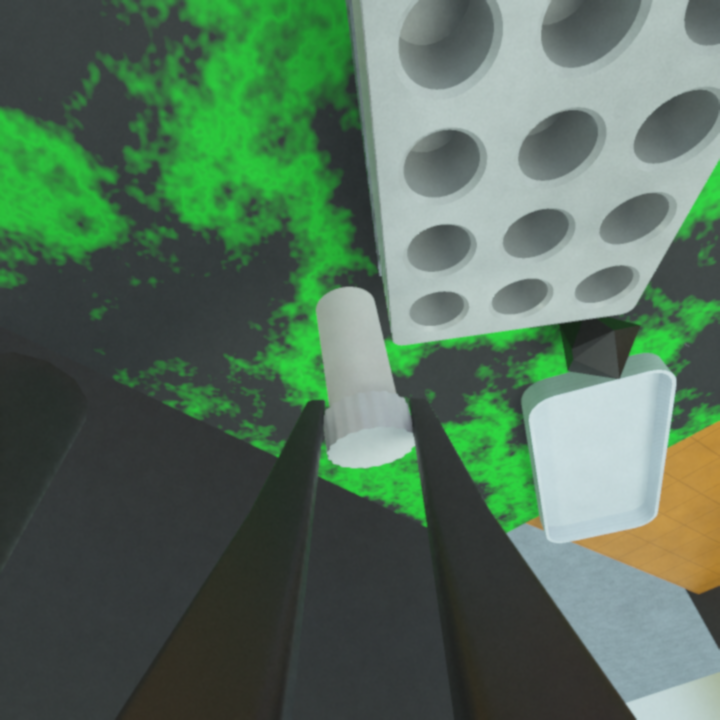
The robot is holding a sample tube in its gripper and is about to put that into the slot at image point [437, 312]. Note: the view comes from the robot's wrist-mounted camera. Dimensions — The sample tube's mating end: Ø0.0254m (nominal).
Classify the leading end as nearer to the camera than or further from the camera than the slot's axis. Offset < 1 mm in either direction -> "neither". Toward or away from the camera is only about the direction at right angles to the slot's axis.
Nearer
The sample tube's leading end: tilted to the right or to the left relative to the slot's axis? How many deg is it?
Left, 4 degrees
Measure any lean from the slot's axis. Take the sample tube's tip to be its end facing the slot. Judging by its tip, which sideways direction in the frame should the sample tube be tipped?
Right
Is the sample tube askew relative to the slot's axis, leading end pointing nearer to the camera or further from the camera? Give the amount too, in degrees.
Further, 2 degrees
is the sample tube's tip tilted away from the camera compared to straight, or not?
yes
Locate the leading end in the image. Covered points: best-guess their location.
[345, 306]
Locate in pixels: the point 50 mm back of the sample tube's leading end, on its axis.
[363, 405]
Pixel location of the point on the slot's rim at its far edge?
[438, 328]
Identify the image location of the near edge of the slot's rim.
[436, 294]
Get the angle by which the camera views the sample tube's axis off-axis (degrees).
48 degrees
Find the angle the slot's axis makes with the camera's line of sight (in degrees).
53 degrees
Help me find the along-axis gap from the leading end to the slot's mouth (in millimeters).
9.4 mm
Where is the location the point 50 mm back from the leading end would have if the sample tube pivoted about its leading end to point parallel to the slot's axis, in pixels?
[355, 409]
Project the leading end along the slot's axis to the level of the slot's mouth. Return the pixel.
[343, 289]
